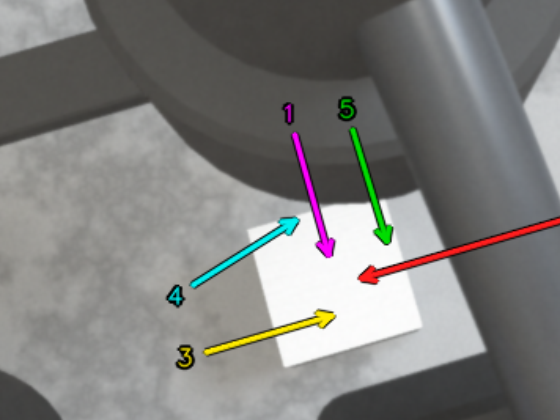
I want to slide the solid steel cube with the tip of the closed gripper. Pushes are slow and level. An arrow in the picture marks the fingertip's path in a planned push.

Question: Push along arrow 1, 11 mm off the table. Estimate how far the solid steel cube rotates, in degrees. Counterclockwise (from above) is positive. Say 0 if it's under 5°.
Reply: 0
